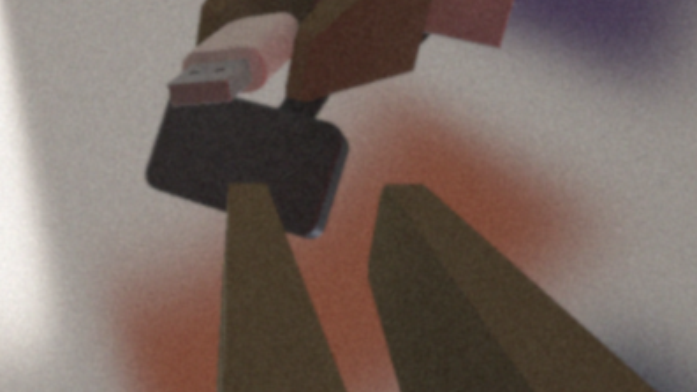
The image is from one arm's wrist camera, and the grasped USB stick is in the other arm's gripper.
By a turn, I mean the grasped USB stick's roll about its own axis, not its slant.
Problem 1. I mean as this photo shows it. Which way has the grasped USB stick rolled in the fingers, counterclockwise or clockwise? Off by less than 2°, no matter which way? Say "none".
counterclockwise
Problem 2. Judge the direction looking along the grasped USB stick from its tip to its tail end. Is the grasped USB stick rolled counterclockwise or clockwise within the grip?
counterclockwise
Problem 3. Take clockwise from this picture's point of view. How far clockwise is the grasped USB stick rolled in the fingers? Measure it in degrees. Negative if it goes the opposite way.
-20
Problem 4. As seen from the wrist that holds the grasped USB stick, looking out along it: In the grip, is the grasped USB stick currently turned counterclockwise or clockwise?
clockwise
